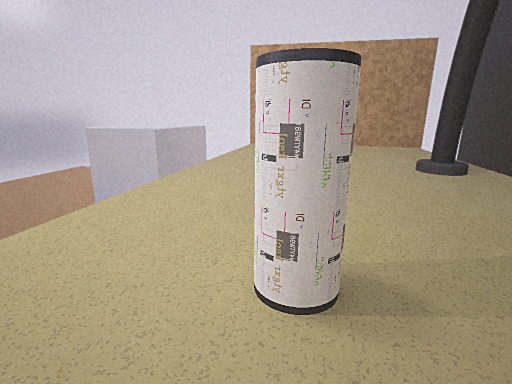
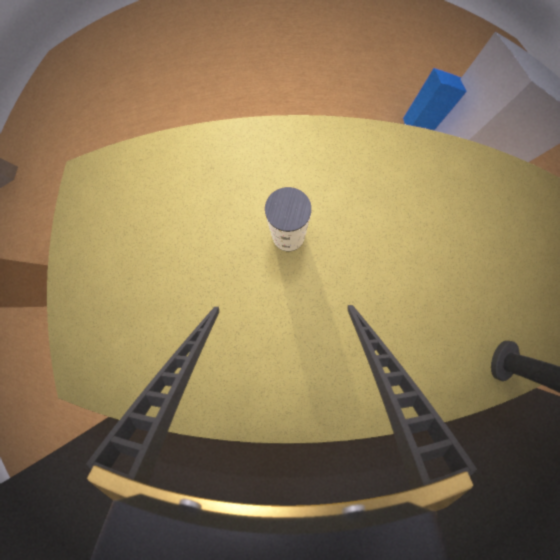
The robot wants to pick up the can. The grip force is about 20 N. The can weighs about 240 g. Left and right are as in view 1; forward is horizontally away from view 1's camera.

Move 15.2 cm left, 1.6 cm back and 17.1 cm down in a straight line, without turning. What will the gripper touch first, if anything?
The can
